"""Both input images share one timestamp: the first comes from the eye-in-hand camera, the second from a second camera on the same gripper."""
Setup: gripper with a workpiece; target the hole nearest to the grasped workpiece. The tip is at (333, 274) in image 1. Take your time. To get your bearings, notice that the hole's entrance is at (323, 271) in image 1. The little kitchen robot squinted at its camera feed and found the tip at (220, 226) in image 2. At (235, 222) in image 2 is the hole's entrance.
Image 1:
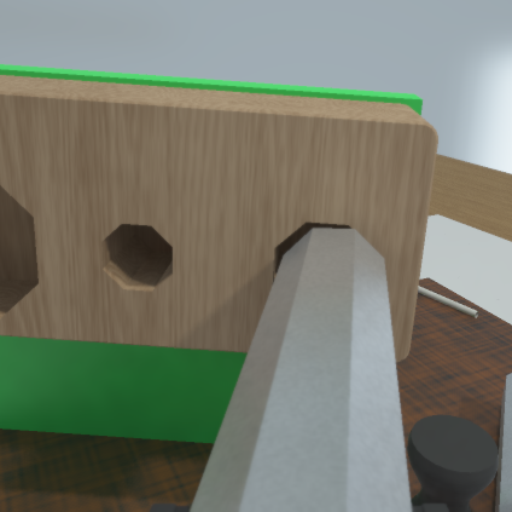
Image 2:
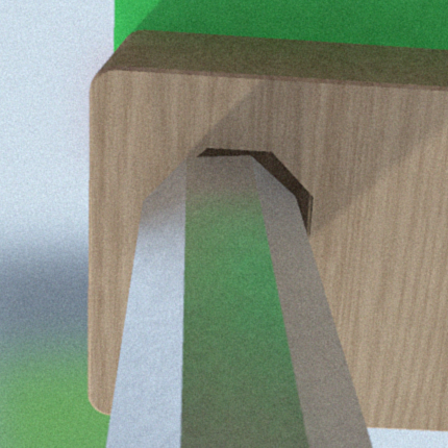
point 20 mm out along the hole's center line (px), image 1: (323, 293)
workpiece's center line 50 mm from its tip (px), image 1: (326, 337)
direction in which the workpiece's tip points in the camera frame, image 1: [0.08, -0.28, 0.96]
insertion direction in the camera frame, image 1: [0.02, -0.30, 0.95]
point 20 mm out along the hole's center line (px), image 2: (233, 253)
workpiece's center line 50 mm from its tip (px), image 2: (227, 322)
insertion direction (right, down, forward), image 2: [-0.02, -0.31, 0.95]
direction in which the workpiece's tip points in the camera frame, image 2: [-0.08, -0.33, 0.94]
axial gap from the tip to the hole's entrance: 3 mm
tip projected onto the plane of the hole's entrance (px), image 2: (220, 221)
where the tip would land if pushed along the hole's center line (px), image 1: (333, 271)

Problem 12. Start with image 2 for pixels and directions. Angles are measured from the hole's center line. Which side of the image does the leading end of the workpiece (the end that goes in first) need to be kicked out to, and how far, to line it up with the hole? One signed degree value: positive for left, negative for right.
-4°

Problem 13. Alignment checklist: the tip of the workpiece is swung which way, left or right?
left

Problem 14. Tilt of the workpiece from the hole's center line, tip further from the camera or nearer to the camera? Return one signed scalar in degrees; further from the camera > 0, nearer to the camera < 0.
-1

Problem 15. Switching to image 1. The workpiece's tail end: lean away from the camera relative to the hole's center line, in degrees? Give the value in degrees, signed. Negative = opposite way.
-1
